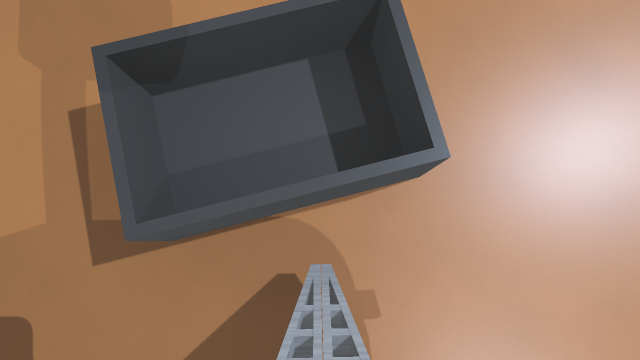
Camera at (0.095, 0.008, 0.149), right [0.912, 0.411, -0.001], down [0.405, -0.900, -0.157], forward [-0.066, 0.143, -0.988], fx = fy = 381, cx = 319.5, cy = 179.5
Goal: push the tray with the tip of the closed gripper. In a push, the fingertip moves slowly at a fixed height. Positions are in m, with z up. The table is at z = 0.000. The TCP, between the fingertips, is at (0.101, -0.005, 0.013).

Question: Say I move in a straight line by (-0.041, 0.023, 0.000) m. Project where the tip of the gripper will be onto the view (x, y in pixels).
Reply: (244, 176)

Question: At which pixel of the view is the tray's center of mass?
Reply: (275, 123)

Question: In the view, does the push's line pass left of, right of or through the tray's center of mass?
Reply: Left of it

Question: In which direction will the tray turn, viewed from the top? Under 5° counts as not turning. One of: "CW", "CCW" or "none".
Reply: CW
